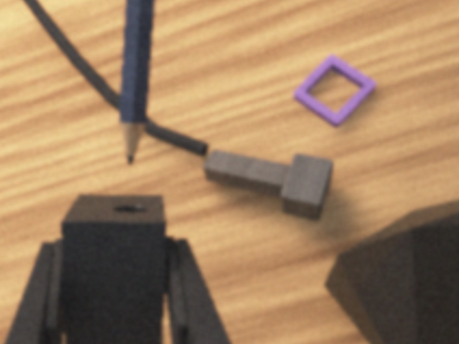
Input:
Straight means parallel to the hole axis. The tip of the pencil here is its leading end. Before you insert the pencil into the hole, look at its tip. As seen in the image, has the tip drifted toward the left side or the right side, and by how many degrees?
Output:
The left side, 3 degrees
